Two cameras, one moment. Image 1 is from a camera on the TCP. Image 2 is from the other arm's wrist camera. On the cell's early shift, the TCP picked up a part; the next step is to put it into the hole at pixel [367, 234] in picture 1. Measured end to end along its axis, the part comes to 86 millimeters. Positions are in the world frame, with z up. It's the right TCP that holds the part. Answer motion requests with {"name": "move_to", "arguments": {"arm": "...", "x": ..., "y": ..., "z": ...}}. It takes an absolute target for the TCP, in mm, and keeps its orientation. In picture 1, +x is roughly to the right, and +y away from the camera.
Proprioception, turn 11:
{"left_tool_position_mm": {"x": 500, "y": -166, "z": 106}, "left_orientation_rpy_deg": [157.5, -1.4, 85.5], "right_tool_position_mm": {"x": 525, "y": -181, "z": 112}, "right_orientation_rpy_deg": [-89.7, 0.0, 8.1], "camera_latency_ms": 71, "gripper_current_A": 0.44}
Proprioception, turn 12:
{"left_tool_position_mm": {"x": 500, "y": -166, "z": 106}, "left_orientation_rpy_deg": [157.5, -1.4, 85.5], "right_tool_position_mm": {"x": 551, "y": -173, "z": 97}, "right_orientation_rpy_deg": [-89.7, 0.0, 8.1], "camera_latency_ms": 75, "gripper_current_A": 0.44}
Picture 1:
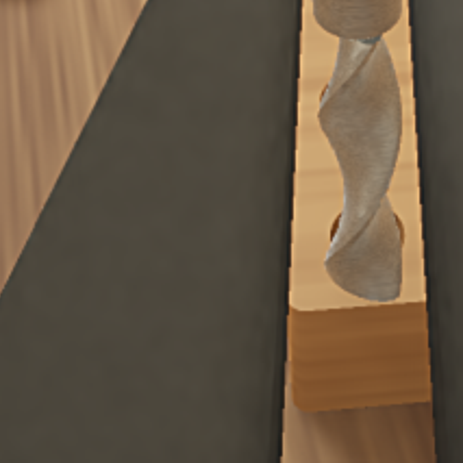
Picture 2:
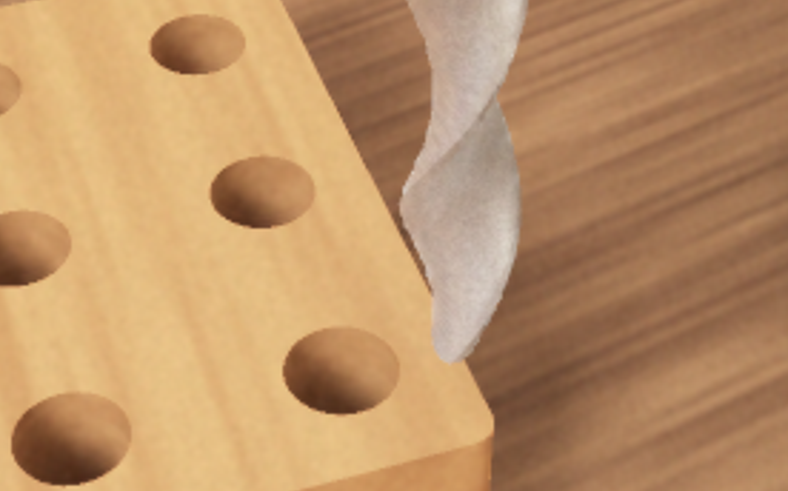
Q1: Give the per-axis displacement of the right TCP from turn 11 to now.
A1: {"x": 26, "y": 8, "z": -15}

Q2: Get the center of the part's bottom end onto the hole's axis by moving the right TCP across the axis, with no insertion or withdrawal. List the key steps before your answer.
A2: Now at {"x": 551, "y": -173, "z": 97}
Move by {"x": -1, "y": 11, "z": 0}
x: 551 - 1 = 550
y: -173 + 11 = -162
z: 97 + 0 = 97
So: {"name": "move_to", "arguments": {"arm": "right", "x": 550, "y": -162, "z": 97}}
